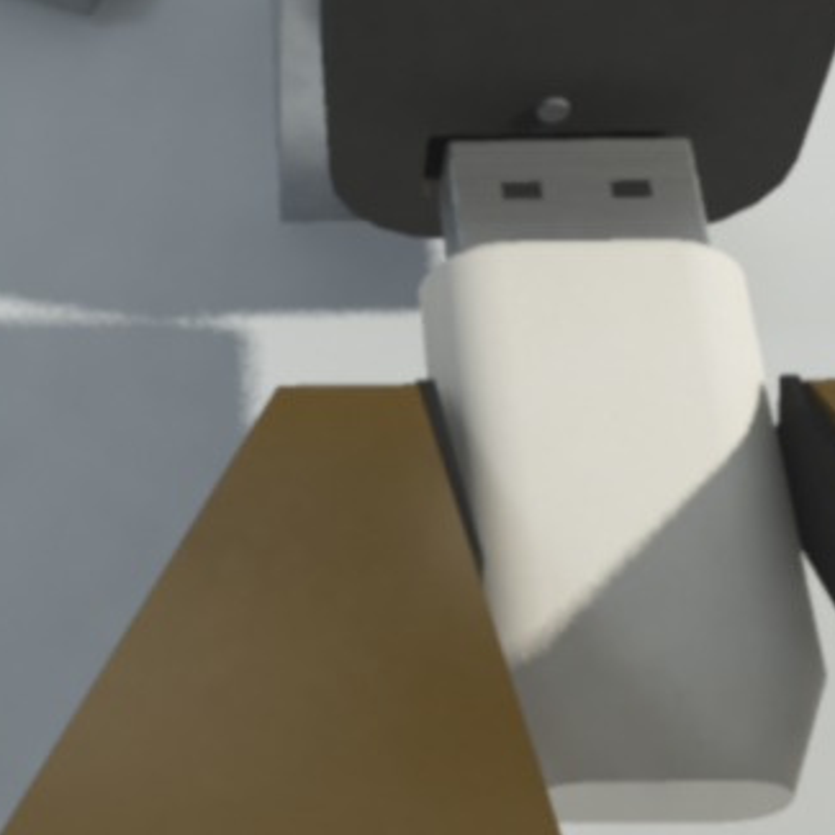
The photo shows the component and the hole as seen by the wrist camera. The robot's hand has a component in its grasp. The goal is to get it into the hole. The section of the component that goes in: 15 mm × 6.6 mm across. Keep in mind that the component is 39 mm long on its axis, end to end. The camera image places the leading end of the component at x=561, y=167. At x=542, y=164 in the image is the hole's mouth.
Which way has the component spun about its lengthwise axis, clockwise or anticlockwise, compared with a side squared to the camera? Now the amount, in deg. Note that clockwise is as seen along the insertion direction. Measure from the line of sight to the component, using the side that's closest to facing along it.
12° clockwise

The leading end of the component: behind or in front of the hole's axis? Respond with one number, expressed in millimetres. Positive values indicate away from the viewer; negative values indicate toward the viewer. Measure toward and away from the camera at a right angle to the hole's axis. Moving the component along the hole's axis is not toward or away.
-4.6

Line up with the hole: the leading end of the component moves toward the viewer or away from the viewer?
Away

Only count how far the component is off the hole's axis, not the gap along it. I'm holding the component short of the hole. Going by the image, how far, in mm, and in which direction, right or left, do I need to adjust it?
1.2 mm, left

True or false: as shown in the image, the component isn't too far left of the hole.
True
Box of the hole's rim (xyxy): [421, 130, 668, 196]
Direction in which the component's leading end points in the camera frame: [0.00, -0.77, 0.64]
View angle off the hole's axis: 56°
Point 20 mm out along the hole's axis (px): x=582, y=441
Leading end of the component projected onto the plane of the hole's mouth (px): x=554, y=122
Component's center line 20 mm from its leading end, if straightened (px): x=605, y=459
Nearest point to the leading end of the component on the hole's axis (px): x=548, y=209
